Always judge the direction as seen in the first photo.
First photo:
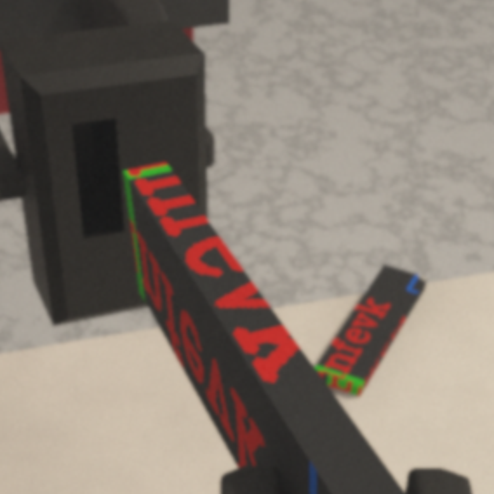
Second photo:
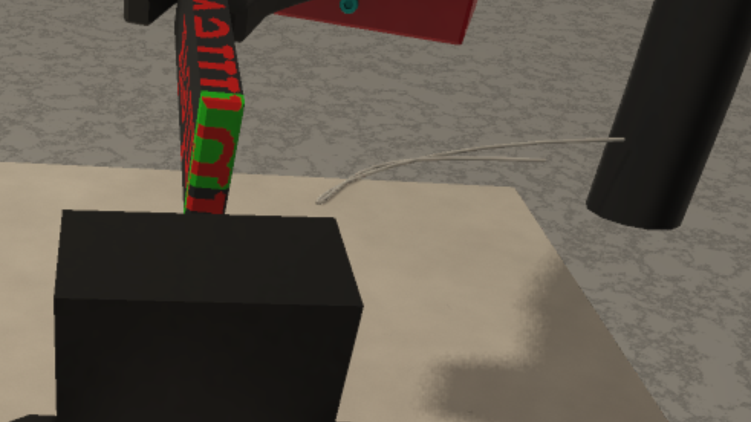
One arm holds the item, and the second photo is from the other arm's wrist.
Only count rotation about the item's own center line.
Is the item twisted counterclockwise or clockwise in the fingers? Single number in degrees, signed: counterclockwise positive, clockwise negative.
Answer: 4

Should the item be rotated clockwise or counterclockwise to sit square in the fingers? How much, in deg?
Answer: clockwise, 4 degrees
